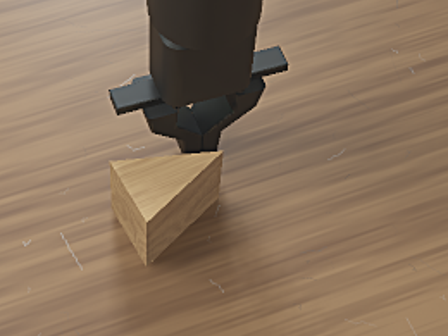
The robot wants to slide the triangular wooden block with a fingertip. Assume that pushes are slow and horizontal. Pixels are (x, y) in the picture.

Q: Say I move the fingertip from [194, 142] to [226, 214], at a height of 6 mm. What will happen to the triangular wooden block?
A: It slides, and turns clockwise by about 55° (seen from above).
